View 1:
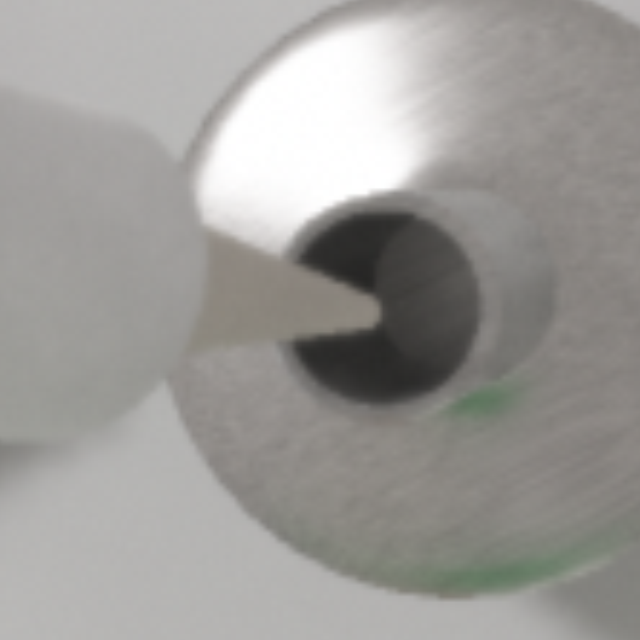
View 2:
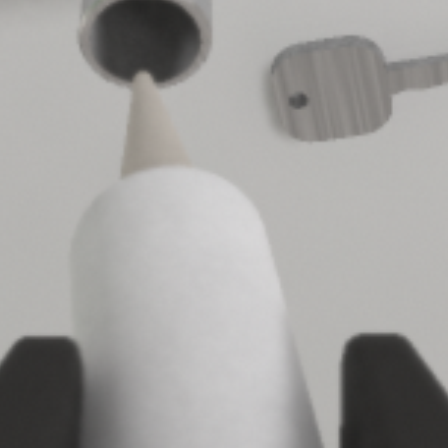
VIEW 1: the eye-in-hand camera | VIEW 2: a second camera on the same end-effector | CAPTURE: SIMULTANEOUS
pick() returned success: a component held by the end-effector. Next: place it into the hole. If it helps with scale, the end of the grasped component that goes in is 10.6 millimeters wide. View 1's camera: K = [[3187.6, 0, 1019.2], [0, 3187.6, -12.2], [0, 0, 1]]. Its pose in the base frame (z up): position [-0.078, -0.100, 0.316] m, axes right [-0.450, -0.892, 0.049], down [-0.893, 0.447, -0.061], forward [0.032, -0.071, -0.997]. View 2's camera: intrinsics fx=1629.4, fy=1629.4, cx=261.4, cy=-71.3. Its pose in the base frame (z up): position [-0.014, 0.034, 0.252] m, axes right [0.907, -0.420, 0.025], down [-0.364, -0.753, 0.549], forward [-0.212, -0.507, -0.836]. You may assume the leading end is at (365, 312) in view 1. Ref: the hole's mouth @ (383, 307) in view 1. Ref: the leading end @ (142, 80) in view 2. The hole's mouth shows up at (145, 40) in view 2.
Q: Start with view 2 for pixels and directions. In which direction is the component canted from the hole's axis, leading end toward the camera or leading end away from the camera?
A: away
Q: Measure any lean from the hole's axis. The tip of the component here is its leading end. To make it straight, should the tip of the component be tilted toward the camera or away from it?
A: The tip should be tilted 15.6° toward the camera.
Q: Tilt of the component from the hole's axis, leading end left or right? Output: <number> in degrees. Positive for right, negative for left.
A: -4.7
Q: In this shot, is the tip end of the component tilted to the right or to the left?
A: It's tilted to the left.
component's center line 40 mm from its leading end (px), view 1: (51, 269)
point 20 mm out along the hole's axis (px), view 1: (333, 320)
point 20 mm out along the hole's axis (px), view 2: (138, 153)
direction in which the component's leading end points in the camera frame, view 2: [-0.13, -0.31, 0.94]
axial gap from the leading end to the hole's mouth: 0.75 cm
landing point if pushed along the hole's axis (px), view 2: (145, 40)
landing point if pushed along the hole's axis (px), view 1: (382, 307)
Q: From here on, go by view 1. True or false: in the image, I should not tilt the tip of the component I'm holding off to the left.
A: False
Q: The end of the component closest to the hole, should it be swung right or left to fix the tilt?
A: It should be swung left.
